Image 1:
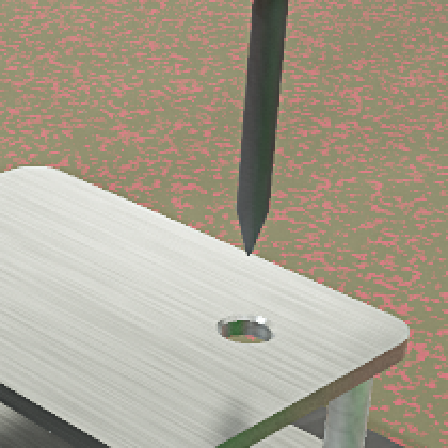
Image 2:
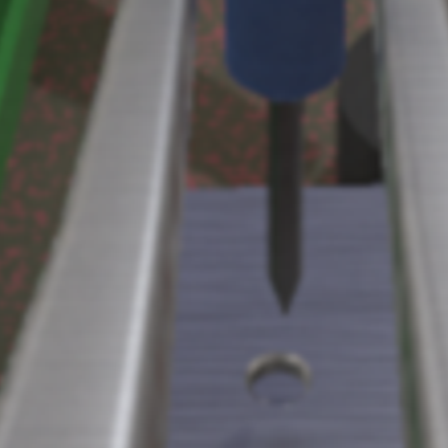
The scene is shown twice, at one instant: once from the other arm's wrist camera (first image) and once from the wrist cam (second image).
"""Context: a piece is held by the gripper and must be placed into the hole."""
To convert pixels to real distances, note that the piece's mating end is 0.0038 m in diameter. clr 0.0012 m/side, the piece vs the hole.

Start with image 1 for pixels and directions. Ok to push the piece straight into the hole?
Yes. It's lined up and straight, so guide it straight in.
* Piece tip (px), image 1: [248, 254]
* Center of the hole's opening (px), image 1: [246, 328]
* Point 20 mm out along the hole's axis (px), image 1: [260, 170]
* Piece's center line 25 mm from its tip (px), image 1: [267, 40]
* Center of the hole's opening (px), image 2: [278, 378]
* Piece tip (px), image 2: [285, 313]
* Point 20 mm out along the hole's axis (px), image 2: [278, 237]
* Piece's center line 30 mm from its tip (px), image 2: [285, 85]
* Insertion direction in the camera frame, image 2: [0.00, 0.88, 0.47]
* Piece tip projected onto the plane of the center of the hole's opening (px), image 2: [285, 378]
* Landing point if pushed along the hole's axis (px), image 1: [242, 326]
